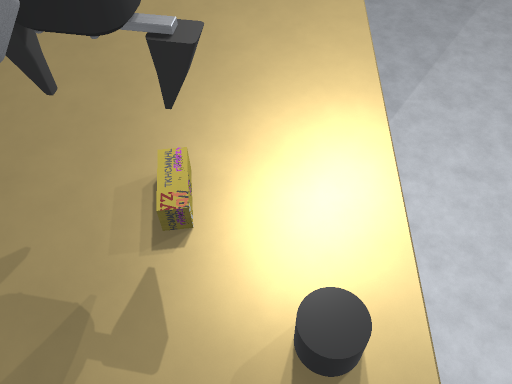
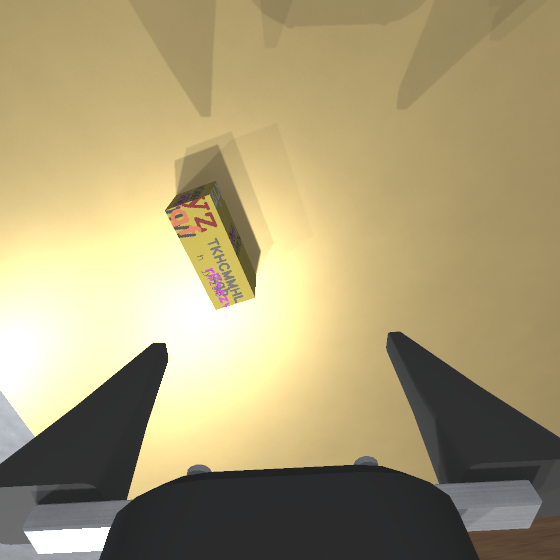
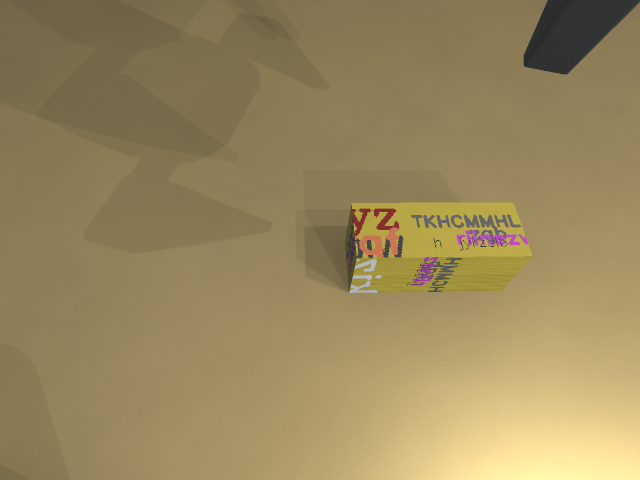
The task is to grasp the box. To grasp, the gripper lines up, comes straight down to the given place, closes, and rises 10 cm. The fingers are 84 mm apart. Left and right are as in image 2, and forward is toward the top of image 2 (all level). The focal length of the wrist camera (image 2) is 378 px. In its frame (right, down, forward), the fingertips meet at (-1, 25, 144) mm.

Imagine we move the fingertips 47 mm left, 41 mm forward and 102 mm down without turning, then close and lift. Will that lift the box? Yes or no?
No

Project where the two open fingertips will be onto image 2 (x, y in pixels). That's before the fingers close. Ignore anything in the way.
(114, 177) and (264, 171)

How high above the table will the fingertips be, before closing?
4 mm
